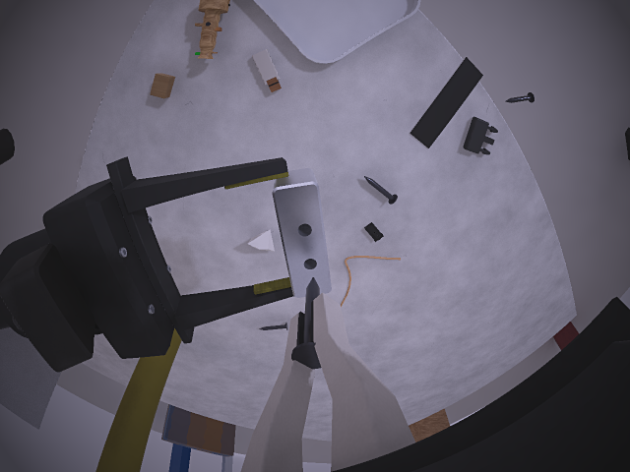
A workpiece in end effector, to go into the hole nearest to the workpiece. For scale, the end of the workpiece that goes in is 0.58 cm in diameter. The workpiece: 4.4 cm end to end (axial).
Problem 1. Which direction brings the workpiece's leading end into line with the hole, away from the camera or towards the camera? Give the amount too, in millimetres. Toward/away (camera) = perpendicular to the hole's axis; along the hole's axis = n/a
towards, 1 mm
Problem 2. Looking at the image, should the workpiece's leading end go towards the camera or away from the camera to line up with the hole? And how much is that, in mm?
towards, 1 mm
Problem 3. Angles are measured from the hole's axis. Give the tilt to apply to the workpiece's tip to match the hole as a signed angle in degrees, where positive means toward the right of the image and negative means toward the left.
-5.7°
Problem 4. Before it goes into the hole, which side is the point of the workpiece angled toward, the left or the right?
It's angled toward the right.
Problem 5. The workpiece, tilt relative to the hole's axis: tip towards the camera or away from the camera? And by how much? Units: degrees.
away, 0.8°
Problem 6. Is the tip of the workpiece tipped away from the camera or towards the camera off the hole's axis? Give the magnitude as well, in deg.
away, 0.8°
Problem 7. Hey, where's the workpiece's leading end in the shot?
[313, 277]
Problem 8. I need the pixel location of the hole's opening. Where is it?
[310, 264]
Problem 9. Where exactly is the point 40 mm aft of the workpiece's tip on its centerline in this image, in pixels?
[311, 347]
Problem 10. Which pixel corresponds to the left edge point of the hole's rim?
[303, 265]
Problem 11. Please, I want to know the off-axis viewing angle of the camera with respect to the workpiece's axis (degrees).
35.0°
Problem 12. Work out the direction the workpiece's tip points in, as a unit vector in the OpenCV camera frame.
[0.01, -0.44, 0.90]
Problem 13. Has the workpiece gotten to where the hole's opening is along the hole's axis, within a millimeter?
no
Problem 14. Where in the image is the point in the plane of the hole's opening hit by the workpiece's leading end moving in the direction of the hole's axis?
[311, 266]
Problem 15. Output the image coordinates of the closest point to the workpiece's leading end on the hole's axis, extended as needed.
[312, 275]
